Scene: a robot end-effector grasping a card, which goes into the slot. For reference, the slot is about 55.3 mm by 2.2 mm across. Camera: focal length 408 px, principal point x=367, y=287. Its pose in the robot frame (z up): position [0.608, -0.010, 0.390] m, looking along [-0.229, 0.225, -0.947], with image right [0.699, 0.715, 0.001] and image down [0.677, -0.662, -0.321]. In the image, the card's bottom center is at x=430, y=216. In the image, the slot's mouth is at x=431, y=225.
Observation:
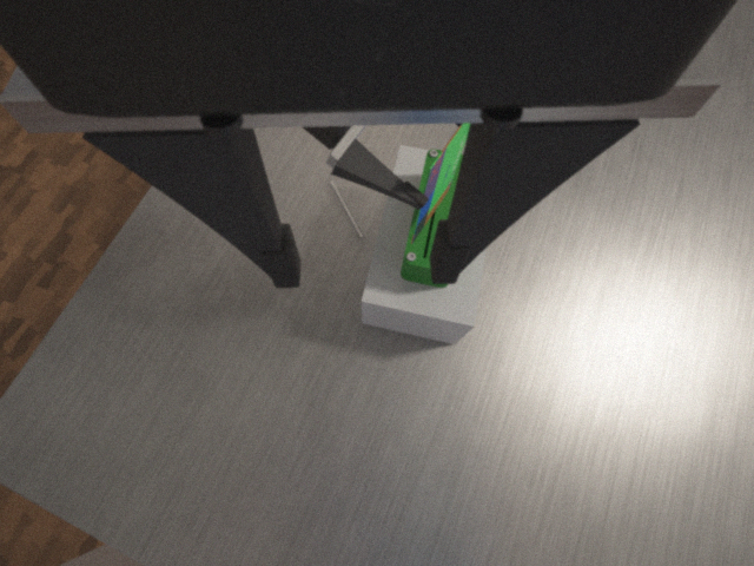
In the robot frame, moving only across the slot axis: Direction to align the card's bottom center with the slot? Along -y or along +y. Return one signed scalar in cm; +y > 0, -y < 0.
0.1
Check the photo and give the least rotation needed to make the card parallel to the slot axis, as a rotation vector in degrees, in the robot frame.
[2, 1, 0]
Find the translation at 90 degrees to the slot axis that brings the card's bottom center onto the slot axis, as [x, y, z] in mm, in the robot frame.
[2.1, 1.2, 0.0]
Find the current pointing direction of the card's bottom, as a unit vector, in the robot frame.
[0.02, -0.03, -1.00]
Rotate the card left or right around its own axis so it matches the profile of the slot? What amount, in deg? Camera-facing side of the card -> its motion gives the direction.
Right, 20 degrees
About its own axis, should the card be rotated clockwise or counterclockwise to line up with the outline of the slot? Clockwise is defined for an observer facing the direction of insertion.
Counterclockwise
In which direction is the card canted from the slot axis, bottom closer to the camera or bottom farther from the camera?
Closer
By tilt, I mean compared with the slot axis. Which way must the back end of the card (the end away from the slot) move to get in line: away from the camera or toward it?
Toward it
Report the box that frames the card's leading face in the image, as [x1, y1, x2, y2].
[412, 191, 447, 242]
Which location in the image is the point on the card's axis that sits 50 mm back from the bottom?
x=442, y=174
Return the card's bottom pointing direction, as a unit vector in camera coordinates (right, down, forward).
[-0.01, 0.35, 0.94]
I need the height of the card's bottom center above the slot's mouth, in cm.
1.2 cm
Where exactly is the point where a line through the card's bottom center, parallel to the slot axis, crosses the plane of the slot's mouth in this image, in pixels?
x=427, y=224
